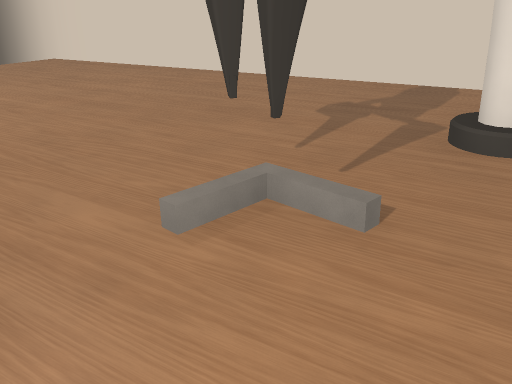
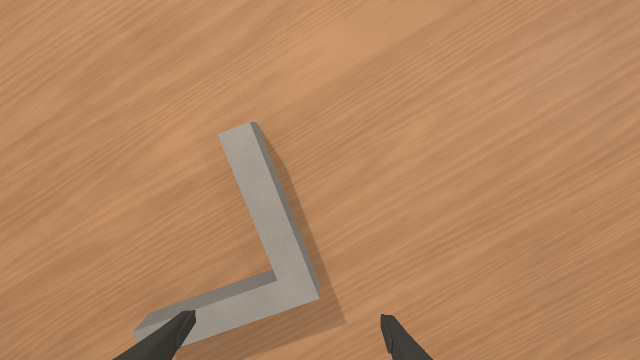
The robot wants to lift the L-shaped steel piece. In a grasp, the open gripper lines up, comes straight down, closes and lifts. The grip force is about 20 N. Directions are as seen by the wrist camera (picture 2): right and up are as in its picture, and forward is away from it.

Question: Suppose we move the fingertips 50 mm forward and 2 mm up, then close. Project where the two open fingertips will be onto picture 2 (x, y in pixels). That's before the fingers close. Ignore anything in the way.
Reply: (230, 273) and (362, 276)

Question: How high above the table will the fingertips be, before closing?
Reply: 11 mm

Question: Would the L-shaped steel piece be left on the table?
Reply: No.
